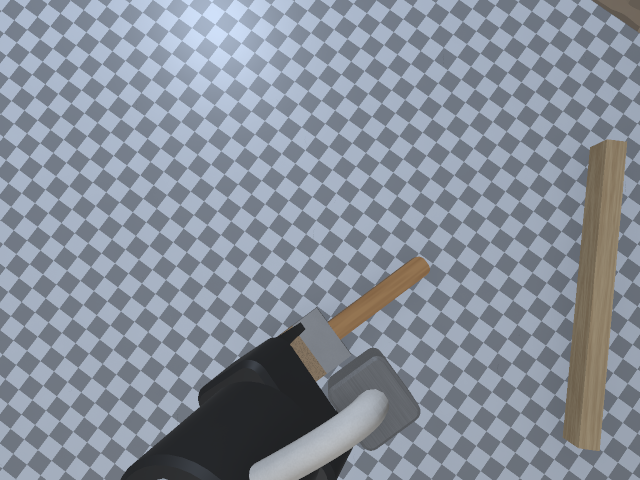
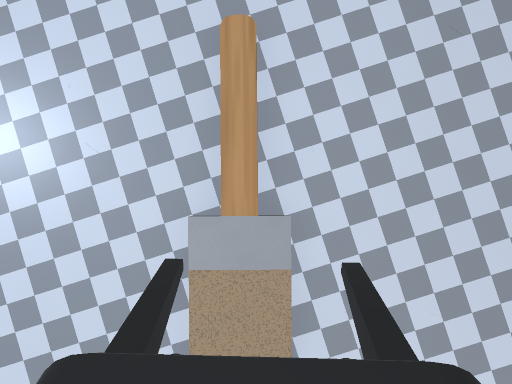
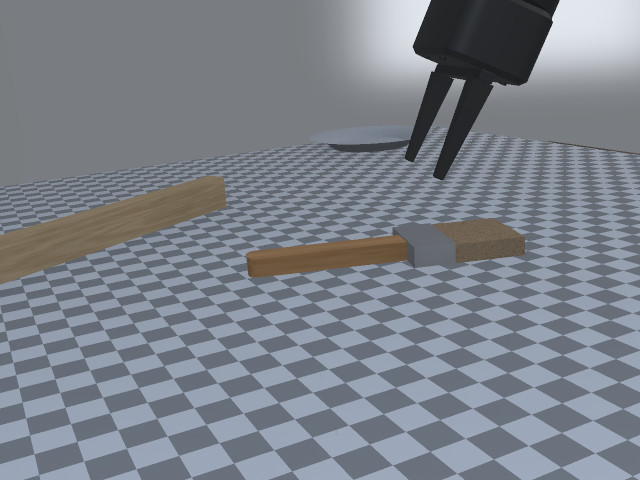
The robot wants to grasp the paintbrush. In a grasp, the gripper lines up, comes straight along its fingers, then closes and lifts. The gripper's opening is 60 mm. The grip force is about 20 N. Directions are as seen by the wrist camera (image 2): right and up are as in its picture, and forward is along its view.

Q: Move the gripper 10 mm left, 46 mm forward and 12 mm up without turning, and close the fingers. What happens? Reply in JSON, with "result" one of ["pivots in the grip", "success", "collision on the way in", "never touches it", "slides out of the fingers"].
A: {"result": "success"}

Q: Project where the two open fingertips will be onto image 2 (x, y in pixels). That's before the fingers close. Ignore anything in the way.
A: (180, 221) and (300, 224)

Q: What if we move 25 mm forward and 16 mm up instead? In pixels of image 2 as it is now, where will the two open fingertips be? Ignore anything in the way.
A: (193, 216) and (328, 218)
